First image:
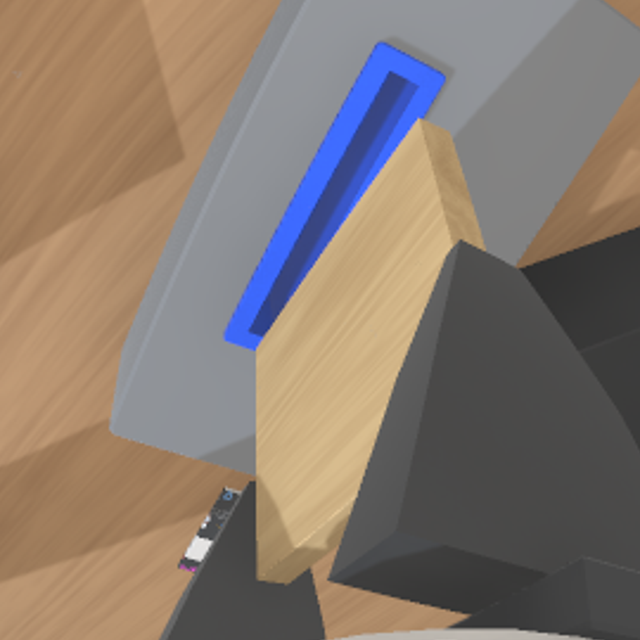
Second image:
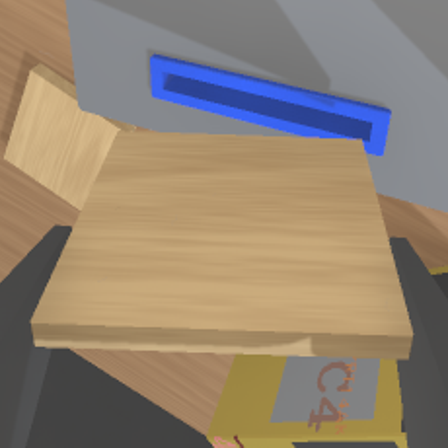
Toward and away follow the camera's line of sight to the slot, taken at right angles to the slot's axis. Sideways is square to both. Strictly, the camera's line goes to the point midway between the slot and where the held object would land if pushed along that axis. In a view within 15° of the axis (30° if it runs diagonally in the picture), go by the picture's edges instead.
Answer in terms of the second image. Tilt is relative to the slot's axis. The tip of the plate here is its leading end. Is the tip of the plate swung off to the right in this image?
No.
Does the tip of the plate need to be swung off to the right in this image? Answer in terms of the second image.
Yes.
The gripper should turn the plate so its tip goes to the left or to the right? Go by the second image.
So the tip goes to the right.
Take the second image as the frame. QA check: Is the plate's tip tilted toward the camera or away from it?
The tip is tilted 10° away from the camera.
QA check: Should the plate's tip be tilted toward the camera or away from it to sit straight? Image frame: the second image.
The tip should be tilted 10° toward the camera.
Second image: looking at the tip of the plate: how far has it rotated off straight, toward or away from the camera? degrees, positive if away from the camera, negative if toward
+10°
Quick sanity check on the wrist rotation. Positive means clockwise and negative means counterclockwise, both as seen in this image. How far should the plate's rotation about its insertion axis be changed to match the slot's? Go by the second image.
2°
